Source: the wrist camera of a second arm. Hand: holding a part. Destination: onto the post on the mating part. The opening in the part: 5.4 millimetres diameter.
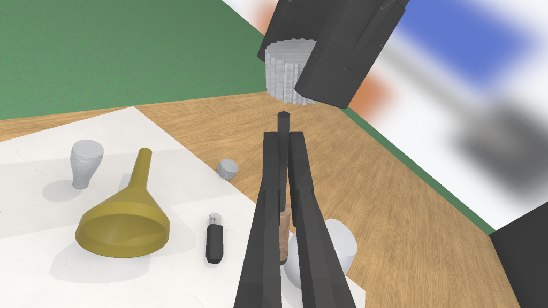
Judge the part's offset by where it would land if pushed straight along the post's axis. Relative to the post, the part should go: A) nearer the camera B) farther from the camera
A

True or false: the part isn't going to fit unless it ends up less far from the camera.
True

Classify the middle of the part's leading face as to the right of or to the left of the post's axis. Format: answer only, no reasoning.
Right
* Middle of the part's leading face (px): (299, 87)
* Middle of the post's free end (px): (283, 114)
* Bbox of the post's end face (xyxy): [277, 111, 290, 118]
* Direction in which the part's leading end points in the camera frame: [-0.01, 0.76, 0.65]
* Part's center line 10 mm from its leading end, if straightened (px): (301, 62)
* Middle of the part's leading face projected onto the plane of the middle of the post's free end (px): (297, 113)
